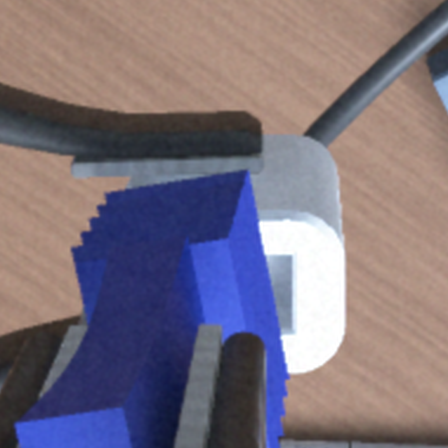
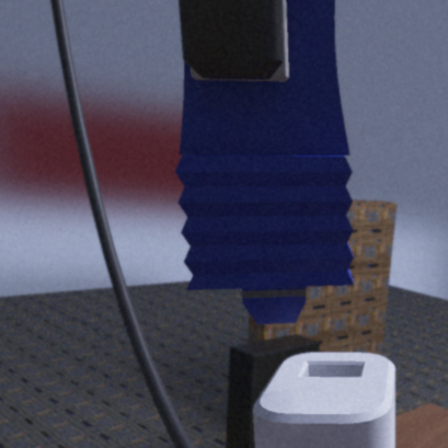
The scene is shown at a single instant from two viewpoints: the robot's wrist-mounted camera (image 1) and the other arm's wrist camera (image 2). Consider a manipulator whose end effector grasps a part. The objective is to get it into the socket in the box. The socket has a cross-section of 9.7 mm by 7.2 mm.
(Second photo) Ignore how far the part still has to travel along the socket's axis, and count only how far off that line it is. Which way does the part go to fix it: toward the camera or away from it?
Away from the camera, 4 mm.
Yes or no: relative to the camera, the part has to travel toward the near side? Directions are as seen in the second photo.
No
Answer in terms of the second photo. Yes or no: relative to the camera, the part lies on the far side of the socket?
No
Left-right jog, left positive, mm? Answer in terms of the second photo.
-9 mm
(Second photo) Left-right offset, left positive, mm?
9 mm
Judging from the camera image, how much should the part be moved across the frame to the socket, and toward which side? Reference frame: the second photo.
9 mm toward the right
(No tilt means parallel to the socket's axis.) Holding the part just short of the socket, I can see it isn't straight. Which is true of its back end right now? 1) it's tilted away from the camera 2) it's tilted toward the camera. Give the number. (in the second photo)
2
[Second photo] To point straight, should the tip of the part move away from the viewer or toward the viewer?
toward
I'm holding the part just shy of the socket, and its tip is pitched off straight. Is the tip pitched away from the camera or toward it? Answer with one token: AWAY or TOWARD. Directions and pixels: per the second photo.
AWAY
